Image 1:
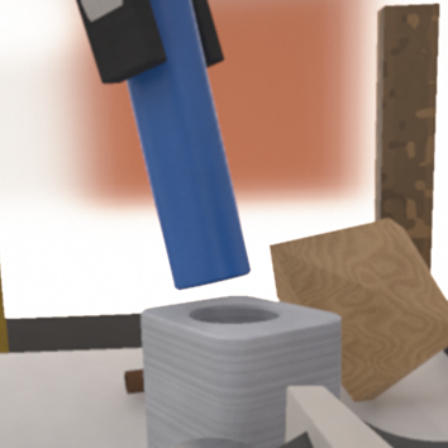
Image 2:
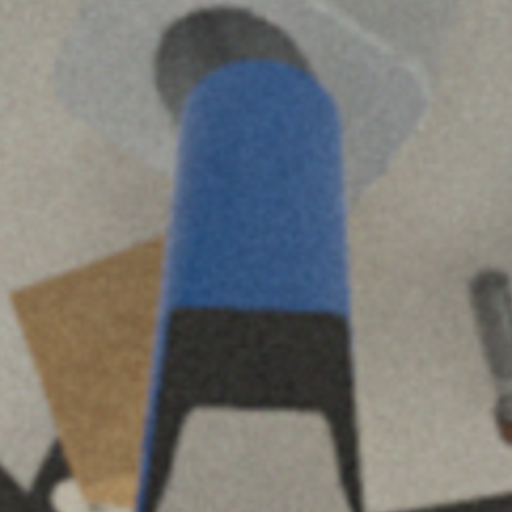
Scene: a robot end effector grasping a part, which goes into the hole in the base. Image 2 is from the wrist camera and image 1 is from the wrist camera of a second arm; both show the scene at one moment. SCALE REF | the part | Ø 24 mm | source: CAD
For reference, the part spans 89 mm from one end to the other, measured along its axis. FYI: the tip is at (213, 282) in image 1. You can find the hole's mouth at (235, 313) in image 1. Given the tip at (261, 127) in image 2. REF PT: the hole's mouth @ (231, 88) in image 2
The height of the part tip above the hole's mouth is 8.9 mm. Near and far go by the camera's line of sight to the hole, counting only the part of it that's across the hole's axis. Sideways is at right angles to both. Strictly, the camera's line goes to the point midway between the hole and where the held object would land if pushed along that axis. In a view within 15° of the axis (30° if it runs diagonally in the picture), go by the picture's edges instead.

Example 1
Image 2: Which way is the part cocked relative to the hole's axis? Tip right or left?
Left
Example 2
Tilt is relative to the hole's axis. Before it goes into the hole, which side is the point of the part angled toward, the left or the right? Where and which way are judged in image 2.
It's angled toward the left.
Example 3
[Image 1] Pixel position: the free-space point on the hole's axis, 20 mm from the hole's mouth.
(233, 246)
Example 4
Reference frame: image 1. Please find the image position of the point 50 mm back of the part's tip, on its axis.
(176, 119)
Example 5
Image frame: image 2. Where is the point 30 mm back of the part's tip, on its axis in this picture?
(257, 257)
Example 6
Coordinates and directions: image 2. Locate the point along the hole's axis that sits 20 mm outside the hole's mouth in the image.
(194, 159)
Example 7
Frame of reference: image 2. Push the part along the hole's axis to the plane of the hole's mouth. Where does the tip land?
(276, 96)
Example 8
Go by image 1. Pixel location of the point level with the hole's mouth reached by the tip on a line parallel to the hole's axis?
(214, 311)
